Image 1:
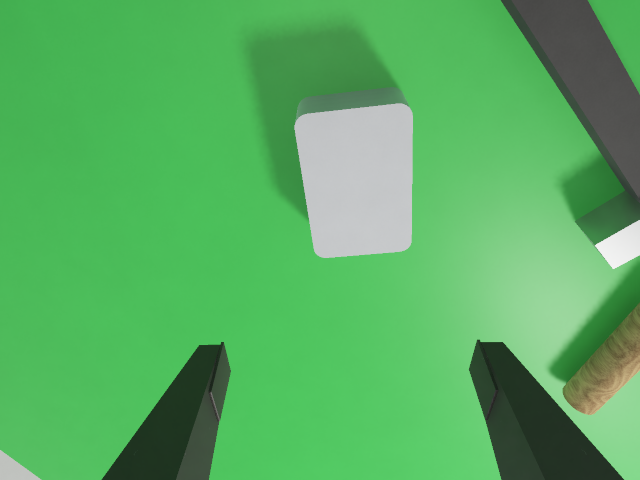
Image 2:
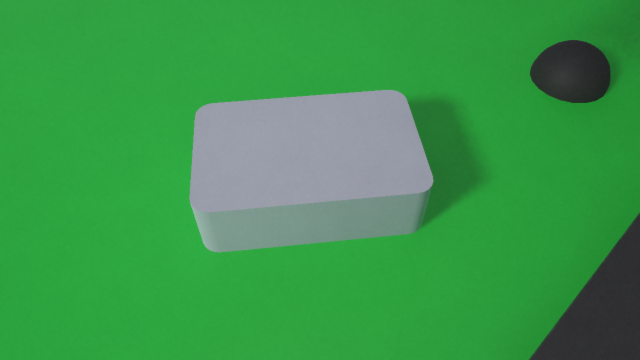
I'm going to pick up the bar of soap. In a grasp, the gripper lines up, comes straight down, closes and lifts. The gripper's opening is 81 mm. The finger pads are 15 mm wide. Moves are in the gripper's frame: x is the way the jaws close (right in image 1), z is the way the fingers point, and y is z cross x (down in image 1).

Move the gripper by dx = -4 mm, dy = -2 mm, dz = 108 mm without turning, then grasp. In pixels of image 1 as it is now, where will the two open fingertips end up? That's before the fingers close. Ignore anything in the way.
(258, 190) and (409, 187)

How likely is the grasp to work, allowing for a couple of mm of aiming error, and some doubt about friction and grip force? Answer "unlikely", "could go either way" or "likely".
could go either way

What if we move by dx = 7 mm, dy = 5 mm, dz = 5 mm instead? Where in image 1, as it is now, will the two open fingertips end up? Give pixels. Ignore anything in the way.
(251, 352) and (485, 350)
